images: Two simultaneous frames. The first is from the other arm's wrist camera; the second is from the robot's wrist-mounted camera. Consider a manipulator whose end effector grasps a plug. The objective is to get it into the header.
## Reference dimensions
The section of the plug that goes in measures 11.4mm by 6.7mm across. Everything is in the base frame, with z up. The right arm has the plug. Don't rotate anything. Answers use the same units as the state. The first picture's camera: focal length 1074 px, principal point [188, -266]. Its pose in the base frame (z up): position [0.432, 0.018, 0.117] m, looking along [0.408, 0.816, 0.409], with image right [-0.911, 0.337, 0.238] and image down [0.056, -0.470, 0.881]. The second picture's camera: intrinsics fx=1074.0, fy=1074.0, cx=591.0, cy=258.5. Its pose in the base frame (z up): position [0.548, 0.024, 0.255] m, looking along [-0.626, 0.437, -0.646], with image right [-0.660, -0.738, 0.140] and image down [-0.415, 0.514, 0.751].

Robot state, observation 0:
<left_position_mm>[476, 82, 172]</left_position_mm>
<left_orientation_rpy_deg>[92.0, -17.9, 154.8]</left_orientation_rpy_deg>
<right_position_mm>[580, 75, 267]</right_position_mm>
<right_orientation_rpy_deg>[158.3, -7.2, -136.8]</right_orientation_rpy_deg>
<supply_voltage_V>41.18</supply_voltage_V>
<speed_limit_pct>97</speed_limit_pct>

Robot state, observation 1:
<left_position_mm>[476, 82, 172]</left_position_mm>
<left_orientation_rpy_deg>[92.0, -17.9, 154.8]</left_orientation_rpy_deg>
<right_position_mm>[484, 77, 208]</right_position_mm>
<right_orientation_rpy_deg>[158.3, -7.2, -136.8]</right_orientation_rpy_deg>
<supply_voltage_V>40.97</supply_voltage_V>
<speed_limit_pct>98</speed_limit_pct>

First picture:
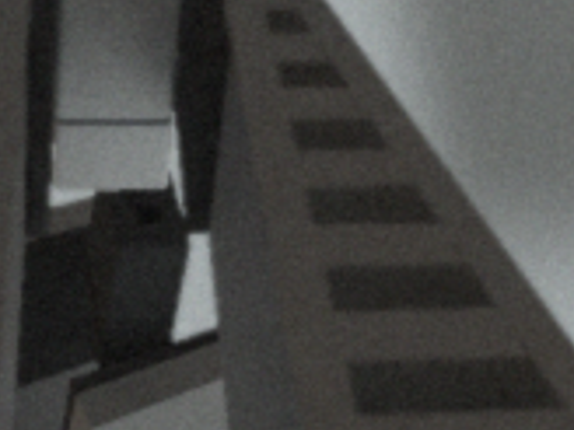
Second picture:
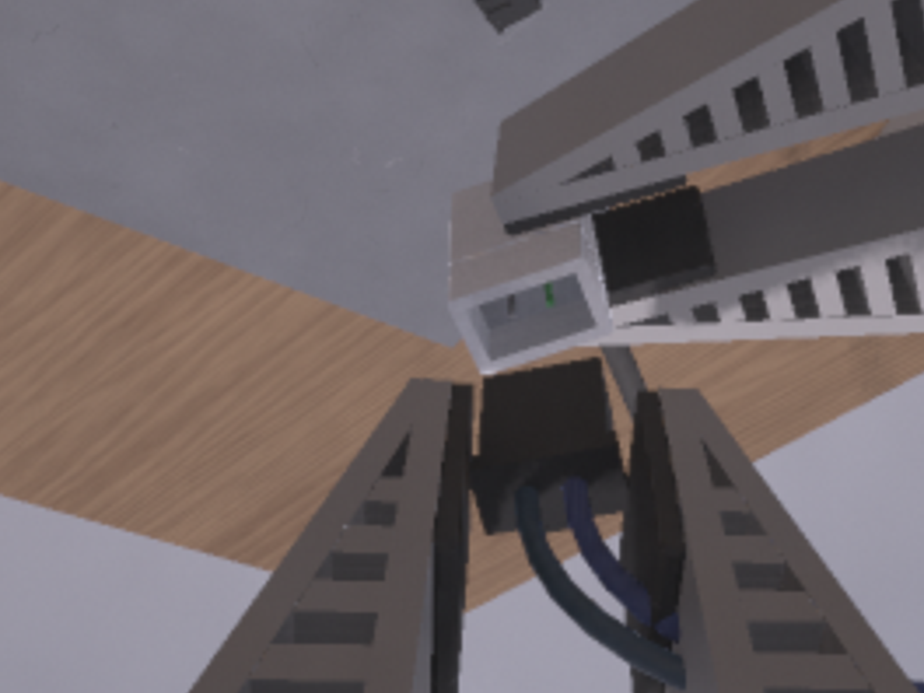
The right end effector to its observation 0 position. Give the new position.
[580, 75, 267]
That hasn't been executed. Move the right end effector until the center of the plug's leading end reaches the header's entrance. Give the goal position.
[485, 77, 199]
